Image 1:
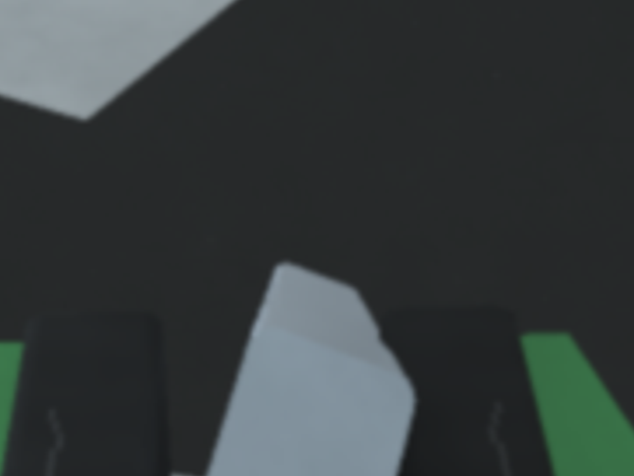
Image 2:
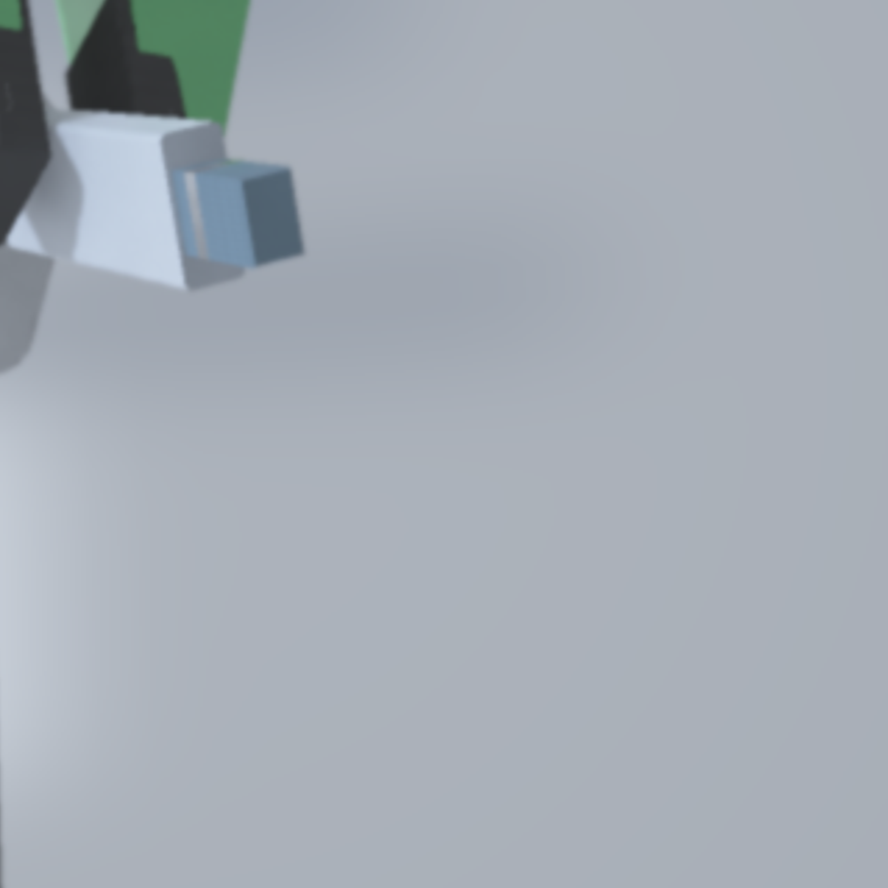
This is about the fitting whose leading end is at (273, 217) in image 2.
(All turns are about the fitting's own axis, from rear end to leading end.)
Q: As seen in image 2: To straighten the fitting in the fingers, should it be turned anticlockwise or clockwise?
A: clockwise
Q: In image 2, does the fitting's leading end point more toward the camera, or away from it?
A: toward
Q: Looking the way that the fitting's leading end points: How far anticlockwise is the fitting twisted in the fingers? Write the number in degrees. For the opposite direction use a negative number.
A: -20
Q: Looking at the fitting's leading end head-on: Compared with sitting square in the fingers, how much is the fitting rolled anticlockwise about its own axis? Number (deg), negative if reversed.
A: 20
